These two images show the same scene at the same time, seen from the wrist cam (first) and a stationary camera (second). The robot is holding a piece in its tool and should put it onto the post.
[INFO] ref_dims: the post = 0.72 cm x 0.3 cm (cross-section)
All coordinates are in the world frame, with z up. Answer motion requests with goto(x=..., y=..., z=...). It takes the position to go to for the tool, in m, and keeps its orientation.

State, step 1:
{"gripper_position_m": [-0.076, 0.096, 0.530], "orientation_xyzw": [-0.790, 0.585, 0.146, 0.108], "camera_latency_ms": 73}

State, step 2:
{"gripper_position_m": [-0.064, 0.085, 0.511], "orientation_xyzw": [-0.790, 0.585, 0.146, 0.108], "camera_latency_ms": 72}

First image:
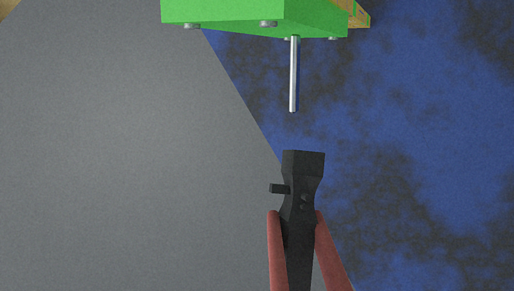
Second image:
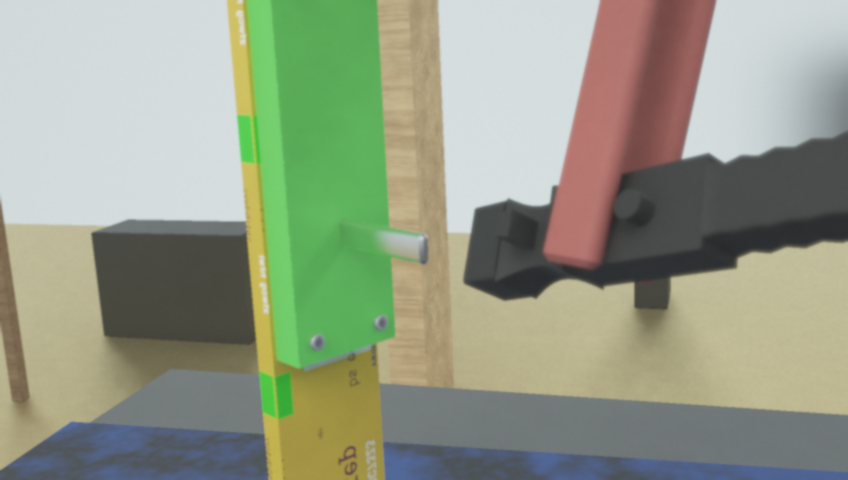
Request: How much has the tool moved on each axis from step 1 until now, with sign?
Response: [0.012, -0.011, -0.019]
